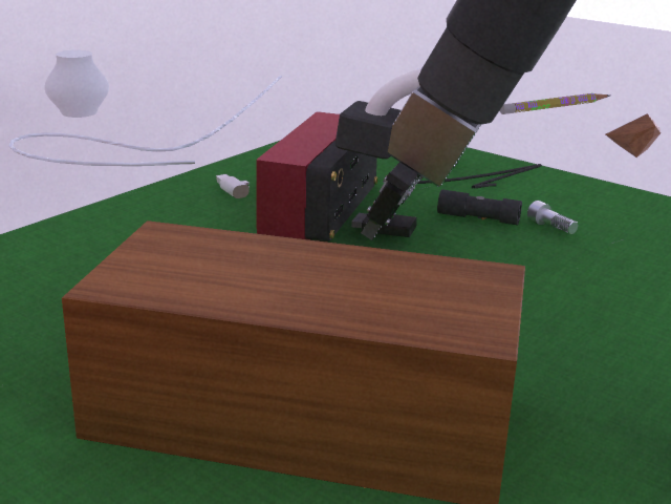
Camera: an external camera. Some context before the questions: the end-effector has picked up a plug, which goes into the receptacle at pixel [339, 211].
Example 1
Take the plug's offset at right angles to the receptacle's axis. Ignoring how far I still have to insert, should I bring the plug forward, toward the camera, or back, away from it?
I should bring it forward.
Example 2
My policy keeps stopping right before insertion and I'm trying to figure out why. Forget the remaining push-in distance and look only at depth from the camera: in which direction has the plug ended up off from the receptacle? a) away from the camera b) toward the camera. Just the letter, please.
a
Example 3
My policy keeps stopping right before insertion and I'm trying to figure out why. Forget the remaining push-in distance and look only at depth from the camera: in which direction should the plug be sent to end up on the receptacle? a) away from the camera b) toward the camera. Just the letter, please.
b
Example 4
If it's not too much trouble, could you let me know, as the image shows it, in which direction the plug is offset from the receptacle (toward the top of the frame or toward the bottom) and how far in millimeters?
Toward the bottom of the frame, 4.2 mm
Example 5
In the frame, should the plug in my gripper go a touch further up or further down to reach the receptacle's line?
up
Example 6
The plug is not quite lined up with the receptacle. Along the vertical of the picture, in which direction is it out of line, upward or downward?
Downward
